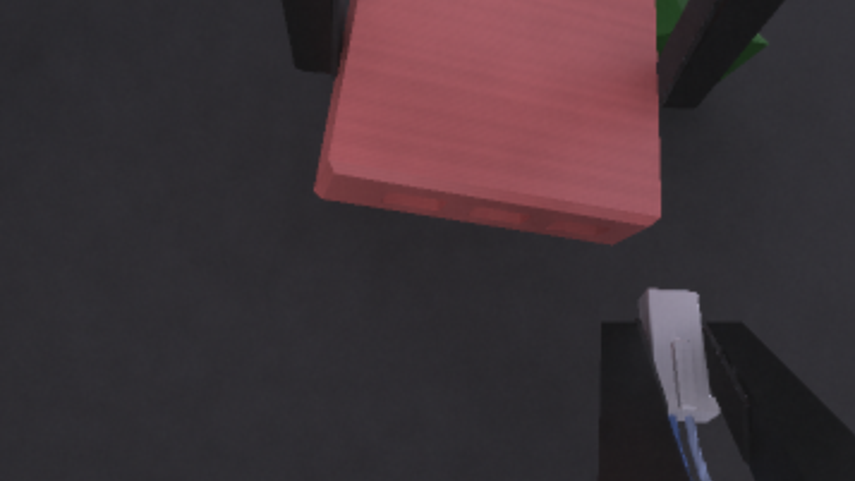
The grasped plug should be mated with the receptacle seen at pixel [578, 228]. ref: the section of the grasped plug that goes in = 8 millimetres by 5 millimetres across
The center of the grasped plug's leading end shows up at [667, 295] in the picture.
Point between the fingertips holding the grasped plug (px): [669, 341]
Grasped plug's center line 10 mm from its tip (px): [674, 363]
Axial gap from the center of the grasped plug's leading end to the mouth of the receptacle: 6 mm
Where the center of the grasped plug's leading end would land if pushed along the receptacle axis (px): [666, 253]
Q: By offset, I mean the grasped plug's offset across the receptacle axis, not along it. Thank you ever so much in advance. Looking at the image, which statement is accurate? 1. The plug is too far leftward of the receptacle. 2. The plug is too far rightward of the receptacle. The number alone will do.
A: 2
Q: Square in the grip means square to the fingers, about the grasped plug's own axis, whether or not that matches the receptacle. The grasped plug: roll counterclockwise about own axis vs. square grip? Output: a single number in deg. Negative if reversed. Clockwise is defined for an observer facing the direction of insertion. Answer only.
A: -12
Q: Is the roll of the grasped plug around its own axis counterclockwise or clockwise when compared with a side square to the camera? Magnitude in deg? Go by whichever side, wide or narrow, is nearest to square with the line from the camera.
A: 20° clockwise
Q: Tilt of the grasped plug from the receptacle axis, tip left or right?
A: Left
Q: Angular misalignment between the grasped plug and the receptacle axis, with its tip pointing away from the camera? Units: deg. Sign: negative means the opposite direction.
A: 9
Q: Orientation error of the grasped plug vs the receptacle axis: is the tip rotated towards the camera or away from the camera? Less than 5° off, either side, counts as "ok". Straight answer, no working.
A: Away
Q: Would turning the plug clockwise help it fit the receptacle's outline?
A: Yes.
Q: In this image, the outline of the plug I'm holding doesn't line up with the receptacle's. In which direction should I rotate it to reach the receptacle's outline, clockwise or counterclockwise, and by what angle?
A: Clockwise, 11°.
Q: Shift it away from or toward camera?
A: Toward
